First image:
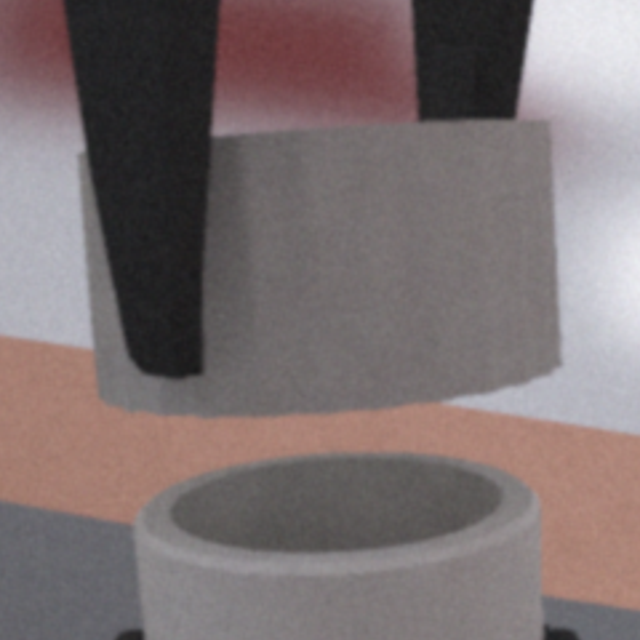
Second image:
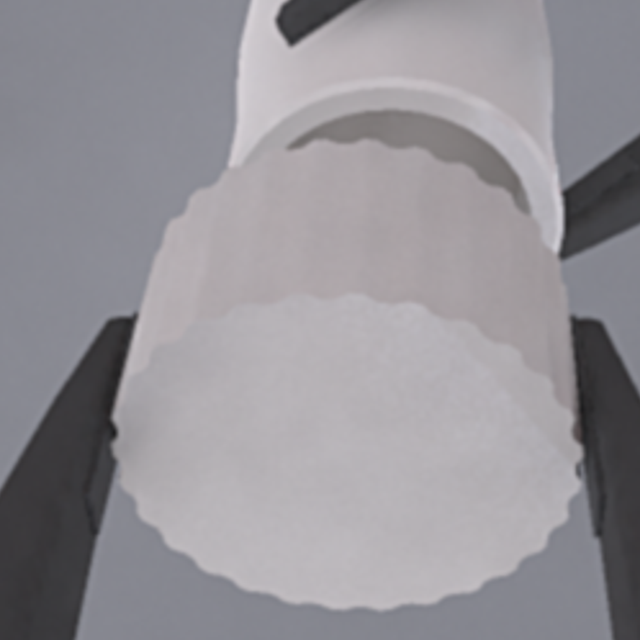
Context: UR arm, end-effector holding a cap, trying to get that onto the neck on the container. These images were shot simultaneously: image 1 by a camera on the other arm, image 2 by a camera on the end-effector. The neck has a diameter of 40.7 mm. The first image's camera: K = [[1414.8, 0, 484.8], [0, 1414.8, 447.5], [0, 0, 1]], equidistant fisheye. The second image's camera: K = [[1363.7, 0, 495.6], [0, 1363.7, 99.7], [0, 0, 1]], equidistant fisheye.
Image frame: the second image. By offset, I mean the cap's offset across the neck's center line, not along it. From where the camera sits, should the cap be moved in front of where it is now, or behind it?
in front
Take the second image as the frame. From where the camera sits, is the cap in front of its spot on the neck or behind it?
behind
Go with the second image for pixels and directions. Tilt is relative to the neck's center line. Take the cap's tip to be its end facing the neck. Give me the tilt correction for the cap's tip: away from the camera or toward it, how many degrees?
Away from the camera, 3°
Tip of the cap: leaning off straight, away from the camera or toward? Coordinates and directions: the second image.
Toward
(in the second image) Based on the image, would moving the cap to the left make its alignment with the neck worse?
Yes
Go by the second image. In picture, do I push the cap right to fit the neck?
Yes
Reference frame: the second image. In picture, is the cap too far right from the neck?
No
